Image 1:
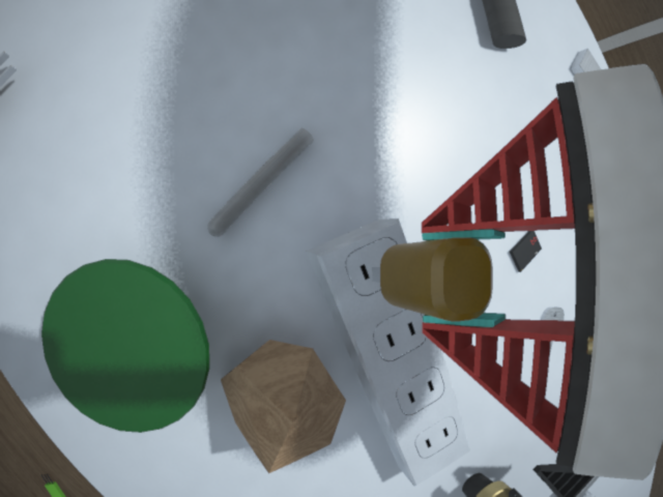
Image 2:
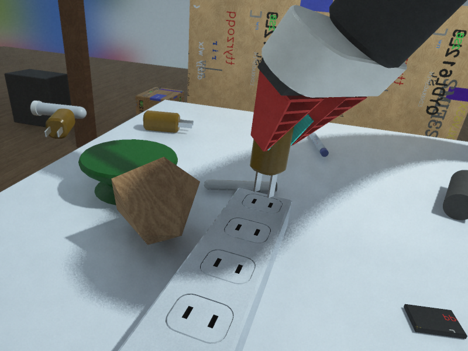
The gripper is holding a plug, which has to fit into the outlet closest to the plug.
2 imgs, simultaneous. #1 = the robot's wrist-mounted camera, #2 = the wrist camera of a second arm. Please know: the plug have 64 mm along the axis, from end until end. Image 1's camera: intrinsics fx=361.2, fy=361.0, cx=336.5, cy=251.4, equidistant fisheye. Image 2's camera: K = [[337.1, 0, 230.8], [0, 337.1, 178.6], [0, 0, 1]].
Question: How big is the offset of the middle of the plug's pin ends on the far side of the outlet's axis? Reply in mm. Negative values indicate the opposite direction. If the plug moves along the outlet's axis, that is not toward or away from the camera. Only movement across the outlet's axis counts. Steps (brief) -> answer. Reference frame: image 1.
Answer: Image 1: leading end at (386, 273), outlet at (376, 266)
Image 2: leading end at (263, 194), outlet at (262, 203)
Let g be the gap along the axis, d the offset away from image 1's camera, and s the offset downward in image 1
s ≈ 1.8 mm
In image 1 it looks 5.3 mm out along the axis: 0.41 g + 0.91 d - 0.01 s = 5.3
In image 2 it looks 6.6 mm out along the axis: 0.87 g - 0.38 d - 0.32 s = 6.6
Solving: g = 9.0 mm, d = 1.8 mm
So: 1.8
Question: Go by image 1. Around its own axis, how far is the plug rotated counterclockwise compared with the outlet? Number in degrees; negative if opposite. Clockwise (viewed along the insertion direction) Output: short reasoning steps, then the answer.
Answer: Across its leading end, its midline runs from (386, 266) to (386, 280)
Matched to the outlet, that would run from (384, 267) to (389, 280)
So it's rolled about 23° clockwise
So: -23
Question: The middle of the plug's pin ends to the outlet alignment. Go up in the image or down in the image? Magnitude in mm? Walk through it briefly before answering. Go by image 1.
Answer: Leading end at (386, 273), outlet at (376, 266)
Gap along the axis ≈ 9.1 mm
Pushed straight in, it lands at (378, 271)
Its miss has a component of 3.8 px down in the image
Scale that way ≈ 2.11 px/mm
Offset = 3.8 / 2.11 = 1.8 mm
So: Up, 1.8 mm
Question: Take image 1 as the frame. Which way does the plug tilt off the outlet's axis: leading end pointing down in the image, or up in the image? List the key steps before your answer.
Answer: Leading end at (386, 273)
50 mm back along its center line: (444, 278)
If it were straight, that would be at (449, 293)
The difference has a component of 13.2 px up in the image
At about 3.06 px/mm, that's 13.2 / 3.06 = 4.3 mm
Its back end leans asin(4.3 / 50) = 5° that way, so its leading end points down in the image
So: Down
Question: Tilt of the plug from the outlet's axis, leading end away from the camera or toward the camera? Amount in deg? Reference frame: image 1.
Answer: Away, 4°
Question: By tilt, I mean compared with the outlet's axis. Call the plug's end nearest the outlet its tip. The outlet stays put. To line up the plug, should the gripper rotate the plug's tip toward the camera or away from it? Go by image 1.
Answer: Rotate the tip 4° toward the camera.
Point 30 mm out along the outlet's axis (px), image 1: (405, 275)
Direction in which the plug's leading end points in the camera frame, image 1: [-0.25, 0.03, 0.97]
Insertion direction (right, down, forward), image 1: [-0.29, -0.07, 0.95]
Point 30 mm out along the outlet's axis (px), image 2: (267, 166)
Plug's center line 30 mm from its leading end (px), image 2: (269, 154)
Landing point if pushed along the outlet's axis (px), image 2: (261, 204)
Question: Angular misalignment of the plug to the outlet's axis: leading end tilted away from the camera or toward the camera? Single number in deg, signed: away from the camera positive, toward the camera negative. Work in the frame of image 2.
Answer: -6
